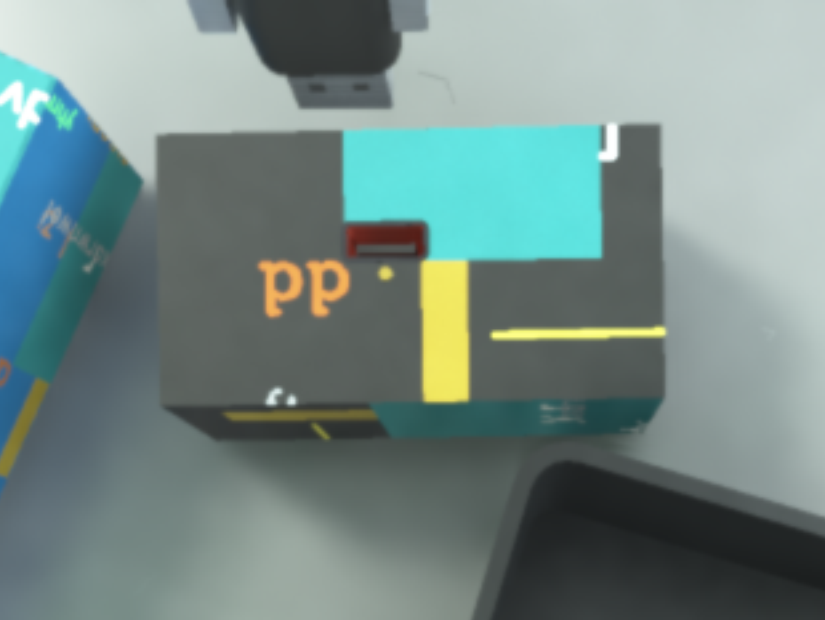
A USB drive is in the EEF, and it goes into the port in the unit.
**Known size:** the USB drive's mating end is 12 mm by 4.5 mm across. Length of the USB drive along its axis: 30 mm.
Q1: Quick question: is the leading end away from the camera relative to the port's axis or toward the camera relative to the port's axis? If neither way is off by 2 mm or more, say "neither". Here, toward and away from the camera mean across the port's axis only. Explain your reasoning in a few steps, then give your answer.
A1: Leading end at [346, 91], port at [385, 241]
Gap along the axis ≈ 38.9 mm
Pushed straight in, it lands at [385, 211]
Its miss has a component of 28.6 px away from the camera
Scale that way ≈ 6.18 px/mm
Offset = 28.6 / 6.18 = 4.6 mm
=> Away
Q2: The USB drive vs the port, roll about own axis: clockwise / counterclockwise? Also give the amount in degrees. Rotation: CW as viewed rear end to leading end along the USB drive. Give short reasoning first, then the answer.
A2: Across its leading end, its midline runs from [299, 92] to [394, 91]
Matched to the port, that would run from [299, 92] to [394, 90]
So it's rolled about 1° clockwise
=> 1 deg clockwise
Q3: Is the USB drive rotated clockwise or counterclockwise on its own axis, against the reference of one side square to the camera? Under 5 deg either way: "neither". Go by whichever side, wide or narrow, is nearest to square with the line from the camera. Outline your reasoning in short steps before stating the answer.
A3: Across its leading end, its midline runs from [299, 92] to [394, 91]
Square to the camera, that would run from [301, 107] to [391, 76]
So it's rolled about 18° clockwise
=> Clockwise
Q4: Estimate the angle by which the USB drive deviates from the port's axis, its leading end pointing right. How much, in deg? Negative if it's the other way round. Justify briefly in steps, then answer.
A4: Leading end at [346, 91]
10 mm back along its center line: [332, 49]
If it were straight, that would be at [332, 49]
The difference has a component of 0.0 px left
At about 8.56 px/mm, that's 0.0 / 8.56 = 0.0 mm
Its rear end leans asin(0.0 / 10) = 0° that way
=> 0
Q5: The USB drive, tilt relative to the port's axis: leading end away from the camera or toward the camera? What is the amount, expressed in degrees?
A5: 0 deg
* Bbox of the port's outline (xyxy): [346, 225, 424, 257]
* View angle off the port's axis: 21 deg
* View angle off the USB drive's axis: 28 deg
